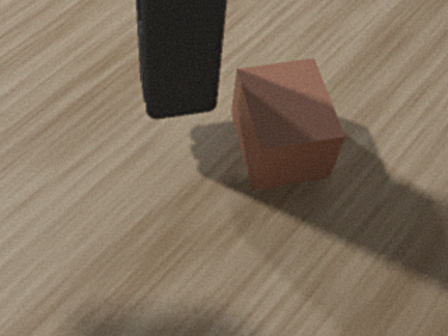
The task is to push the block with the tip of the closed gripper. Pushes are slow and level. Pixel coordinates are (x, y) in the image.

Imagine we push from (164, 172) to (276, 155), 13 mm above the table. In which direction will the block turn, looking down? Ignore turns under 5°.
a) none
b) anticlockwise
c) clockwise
b
